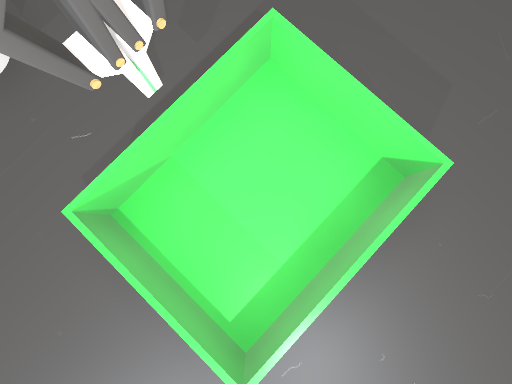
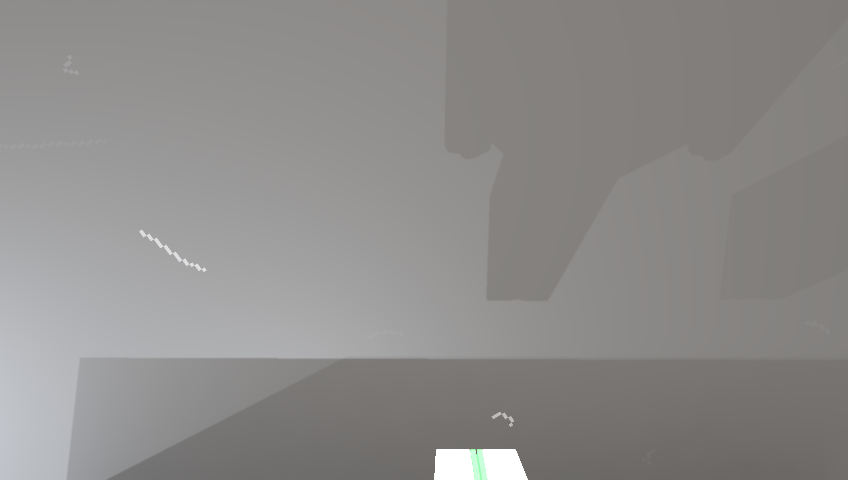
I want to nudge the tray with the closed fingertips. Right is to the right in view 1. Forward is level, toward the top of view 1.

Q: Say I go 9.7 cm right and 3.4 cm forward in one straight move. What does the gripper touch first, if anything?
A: The tray
